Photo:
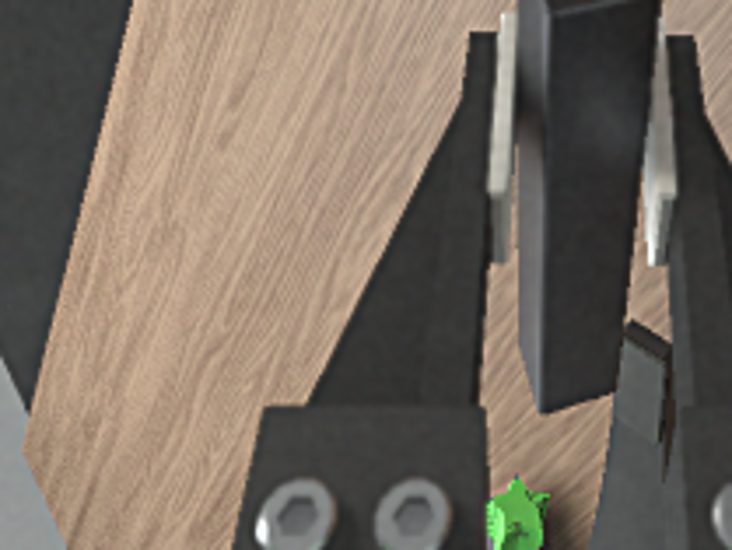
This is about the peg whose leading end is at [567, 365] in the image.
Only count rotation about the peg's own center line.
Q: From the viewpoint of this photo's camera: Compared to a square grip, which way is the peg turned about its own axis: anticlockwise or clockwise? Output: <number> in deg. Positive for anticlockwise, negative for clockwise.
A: 18
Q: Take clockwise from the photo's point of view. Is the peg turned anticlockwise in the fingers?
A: Yes
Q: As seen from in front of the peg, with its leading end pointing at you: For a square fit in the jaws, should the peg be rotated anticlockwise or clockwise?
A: Anticlockwise
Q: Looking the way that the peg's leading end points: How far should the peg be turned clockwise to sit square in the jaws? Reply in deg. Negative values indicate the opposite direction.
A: 18
